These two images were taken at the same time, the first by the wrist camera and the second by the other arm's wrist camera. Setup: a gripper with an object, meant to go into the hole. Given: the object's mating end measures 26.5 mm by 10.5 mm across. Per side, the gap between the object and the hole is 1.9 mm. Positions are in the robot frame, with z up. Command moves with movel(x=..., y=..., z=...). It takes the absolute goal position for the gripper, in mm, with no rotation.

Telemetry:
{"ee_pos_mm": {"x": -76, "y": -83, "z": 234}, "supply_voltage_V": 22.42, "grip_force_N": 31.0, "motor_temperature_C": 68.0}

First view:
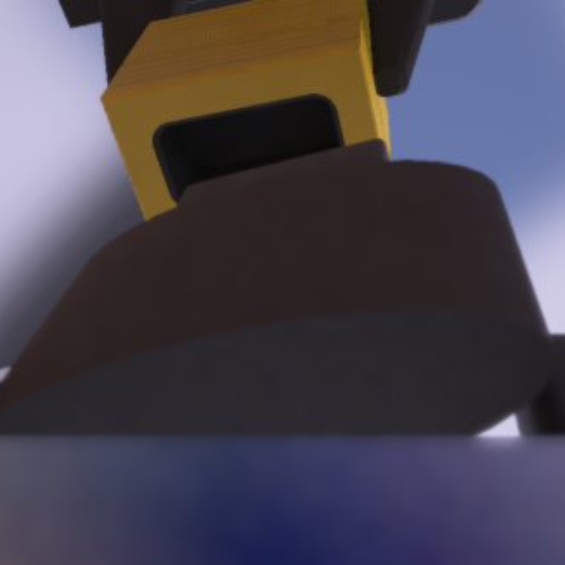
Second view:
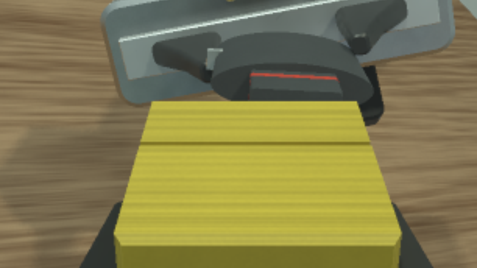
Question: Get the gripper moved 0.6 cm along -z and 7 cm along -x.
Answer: movel(x=-146, y=-83, z=228)
